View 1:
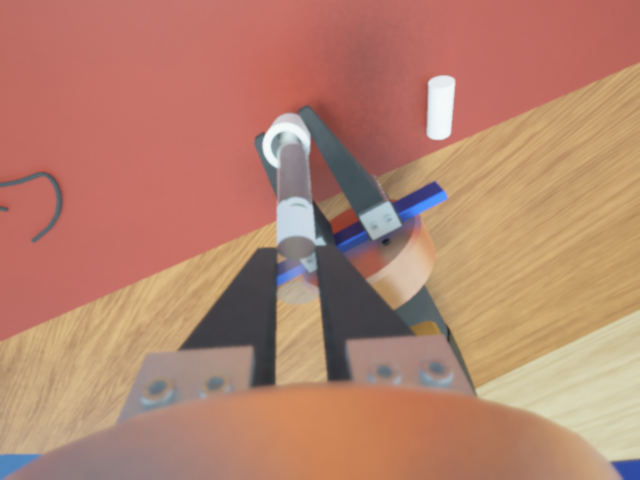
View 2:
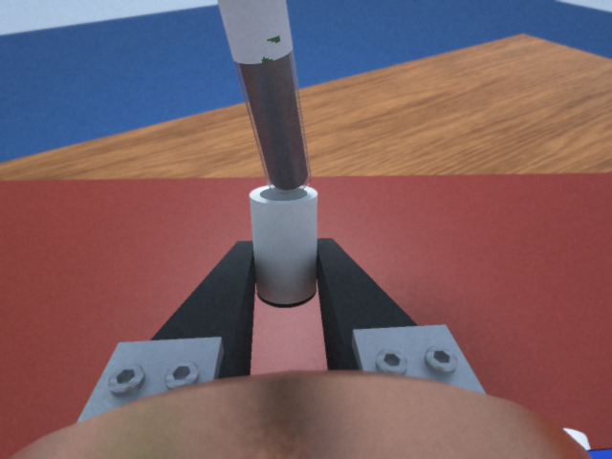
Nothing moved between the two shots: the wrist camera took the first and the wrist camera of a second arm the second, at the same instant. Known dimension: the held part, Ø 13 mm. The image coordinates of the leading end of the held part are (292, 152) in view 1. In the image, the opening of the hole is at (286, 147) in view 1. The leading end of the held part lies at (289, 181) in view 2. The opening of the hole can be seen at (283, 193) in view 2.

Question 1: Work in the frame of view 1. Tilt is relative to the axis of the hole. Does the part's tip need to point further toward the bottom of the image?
Yes
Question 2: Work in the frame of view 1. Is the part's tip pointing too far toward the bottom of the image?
No
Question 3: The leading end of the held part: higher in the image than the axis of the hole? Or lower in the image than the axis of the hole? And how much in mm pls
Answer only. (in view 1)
lower, 1.2 mm
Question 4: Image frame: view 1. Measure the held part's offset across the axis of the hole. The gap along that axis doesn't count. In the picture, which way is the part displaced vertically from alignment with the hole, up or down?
Down
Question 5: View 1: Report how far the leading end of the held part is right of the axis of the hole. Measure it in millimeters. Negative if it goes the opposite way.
2.9
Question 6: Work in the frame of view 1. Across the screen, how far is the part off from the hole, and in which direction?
2.9 mm to the right
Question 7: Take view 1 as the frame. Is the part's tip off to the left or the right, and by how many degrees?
The left, 3.0°
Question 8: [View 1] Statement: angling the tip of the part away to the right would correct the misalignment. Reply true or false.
true
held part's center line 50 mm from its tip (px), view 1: (296, 241)
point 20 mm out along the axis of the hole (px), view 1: (283, 158)
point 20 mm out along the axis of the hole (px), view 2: (281, 124)
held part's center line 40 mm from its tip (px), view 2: (257, 28)
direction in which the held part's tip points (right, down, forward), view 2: [0.12, 0.69, 0.71]
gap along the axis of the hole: 4.3 mm
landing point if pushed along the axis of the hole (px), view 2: (290, 195)
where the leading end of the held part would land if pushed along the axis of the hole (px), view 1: (293, 149)
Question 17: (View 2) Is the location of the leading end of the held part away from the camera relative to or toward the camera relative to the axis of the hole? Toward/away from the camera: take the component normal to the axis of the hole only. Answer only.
toward
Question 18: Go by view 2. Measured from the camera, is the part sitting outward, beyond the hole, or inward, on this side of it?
Inward
